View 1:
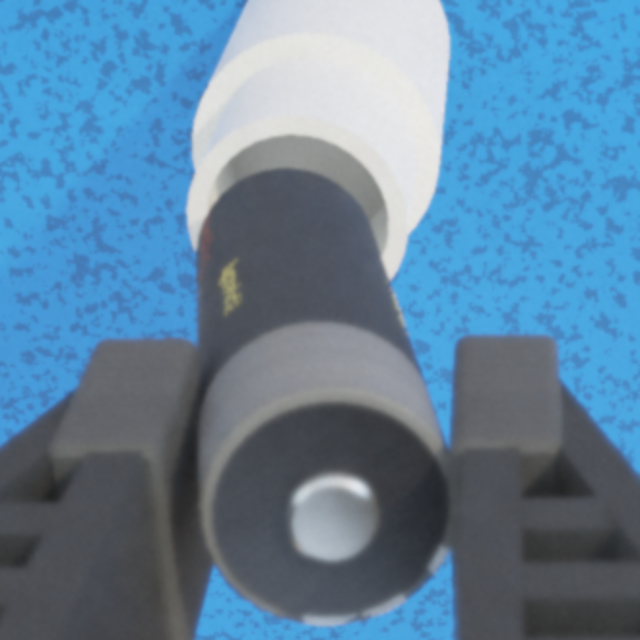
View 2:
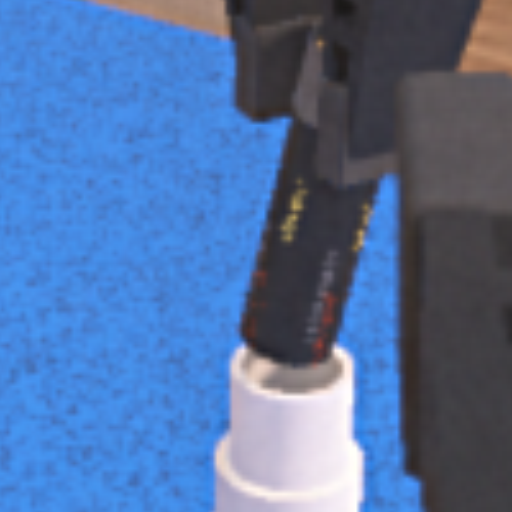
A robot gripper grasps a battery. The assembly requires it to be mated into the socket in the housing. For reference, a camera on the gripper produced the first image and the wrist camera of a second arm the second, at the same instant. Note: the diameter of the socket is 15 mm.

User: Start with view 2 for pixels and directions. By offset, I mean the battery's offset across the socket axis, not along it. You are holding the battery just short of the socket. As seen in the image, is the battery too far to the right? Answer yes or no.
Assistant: No
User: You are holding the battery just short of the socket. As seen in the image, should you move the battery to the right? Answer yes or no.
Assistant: Yes
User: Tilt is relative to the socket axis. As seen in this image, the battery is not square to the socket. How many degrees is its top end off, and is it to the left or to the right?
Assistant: 10.2 degrees, to the right
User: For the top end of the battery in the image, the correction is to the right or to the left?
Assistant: left
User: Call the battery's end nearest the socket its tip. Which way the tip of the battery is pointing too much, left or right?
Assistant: It points too much to the left.
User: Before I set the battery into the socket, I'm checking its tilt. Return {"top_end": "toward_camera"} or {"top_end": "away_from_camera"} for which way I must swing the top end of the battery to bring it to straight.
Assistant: {"top_end": "away_from_camera"}
